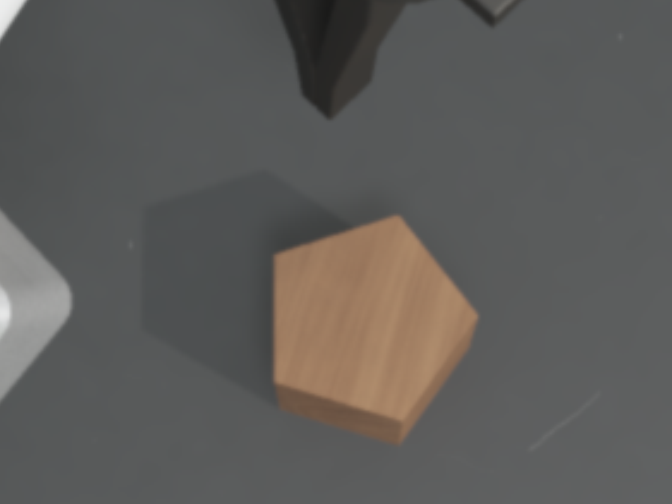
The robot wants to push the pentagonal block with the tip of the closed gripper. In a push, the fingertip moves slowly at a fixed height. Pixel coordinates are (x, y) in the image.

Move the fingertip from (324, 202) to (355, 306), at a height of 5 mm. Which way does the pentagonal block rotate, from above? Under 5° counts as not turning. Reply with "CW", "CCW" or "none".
none
